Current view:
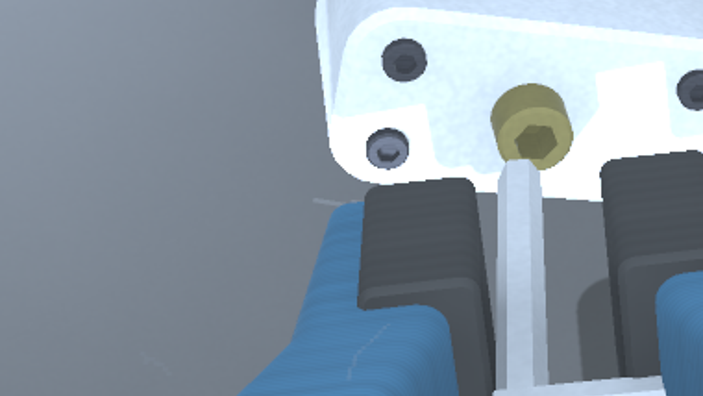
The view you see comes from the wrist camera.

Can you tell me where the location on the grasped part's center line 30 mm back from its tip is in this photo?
(521, 361)

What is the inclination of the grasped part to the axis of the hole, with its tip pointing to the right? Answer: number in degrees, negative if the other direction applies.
7

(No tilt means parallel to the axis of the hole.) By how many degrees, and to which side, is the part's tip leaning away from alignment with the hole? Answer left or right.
7 degrees, right

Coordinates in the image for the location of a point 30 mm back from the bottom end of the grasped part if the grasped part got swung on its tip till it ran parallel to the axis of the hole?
(578, 388)

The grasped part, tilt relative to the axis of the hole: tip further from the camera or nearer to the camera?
Further

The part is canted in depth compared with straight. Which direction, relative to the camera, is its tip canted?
Away from the camera

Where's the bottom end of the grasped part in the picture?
(519, 174)

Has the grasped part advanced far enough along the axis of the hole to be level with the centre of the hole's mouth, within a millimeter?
No

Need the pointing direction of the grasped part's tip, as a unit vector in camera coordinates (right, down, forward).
[-0.07, -0.45, 0.89]

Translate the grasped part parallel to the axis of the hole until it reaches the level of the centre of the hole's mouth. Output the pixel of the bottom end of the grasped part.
(509, 137)

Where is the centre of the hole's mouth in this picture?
(536, 142)

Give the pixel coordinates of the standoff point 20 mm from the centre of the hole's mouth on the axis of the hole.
(573, 267)

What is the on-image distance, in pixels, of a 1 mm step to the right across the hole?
10.6

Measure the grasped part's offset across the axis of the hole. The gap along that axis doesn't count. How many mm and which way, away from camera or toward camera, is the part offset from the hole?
1.3 mm toward the camera.

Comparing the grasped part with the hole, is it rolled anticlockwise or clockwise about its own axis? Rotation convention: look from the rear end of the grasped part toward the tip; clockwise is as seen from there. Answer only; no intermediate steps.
Anticlockwise

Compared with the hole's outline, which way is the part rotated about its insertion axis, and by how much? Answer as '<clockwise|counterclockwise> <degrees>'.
counterclockwise 17

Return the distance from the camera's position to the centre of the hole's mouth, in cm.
16.7 cm

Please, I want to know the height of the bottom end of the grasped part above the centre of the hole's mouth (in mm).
6.3 mm

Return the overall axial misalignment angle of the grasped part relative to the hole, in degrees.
10°

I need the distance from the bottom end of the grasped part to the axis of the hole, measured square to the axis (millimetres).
2.7 mm
